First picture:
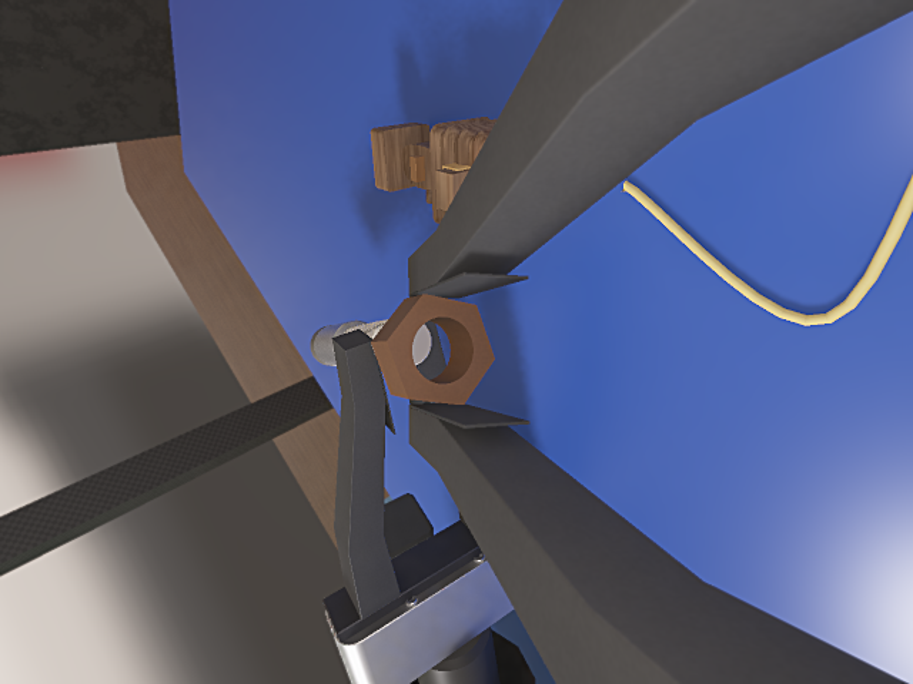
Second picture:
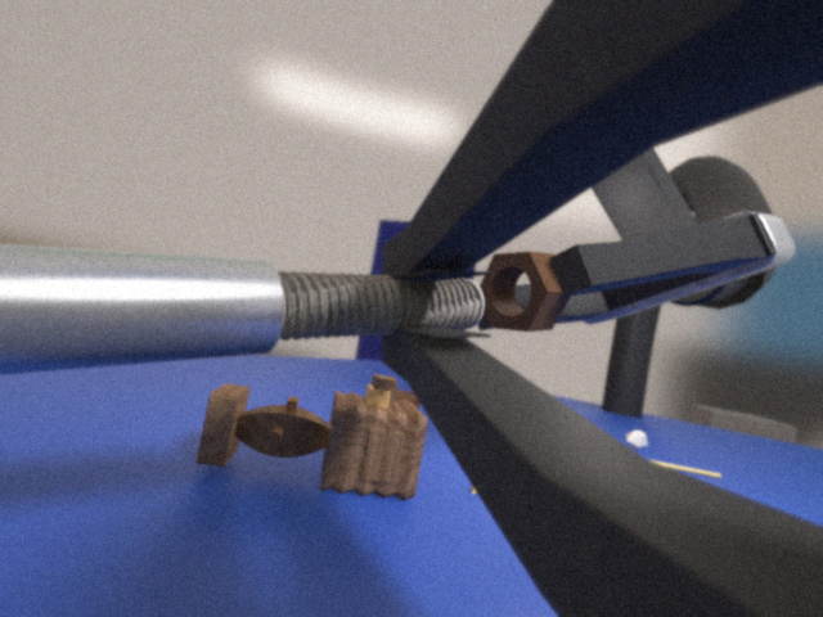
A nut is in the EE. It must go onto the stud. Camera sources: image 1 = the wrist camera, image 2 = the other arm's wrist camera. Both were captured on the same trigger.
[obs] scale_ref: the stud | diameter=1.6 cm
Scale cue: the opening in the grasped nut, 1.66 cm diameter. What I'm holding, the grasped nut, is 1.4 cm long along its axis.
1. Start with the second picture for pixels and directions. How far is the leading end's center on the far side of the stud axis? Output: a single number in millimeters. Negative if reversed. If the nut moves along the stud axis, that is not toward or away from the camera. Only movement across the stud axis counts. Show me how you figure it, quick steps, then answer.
The second picture: leading end at (510, 291), stud at (466, 303)
The first picture: leading end at (422, 350), stud at (409, 341)
Let g be the gap along the axis, d the offset away from the second picture's camera, and s the offset downward in the second picture
s ≈ -4.0 mm
In the second picture it looks 14.3 mm out along the axis: 0.69 g - 0.72 d - 0.02 s = 14.3
In the first picture it looks 2.6 mm across the axis (down is positive): -0.96 d - 0.29 s = 2.6
Solving: g = 19.0 mm, d = -1.5 mm
Final answer: -1.5
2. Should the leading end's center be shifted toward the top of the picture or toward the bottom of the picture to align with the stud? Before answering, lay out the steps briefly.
Leading end at (510, 291), stud at (466, 303)
Gap along the axis ≈ 19.0 mm
Pushed straight on, it lands at (470, 290)
Its miss has a component of 13.1 px toward the top of the picture
Scale that way ≈ 3.28 px/mm
Offset = 13.1 / 3.28 = 4.0 mm
Final answer: Down
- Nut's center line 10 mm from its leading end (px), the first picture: (437, 350)
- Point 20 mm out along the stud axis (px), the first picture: (435, 340)
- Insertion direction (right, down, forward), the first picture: [-0.44, 0.02, 0.90]
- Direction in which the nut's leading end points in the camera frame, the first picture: [-0.44, 0.02, 0.90]
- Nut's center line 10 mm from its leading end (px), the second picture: (528, 291)
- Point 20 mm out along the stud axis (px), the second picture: (508, 303)
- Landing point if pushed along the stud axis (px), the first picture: (399, 350)
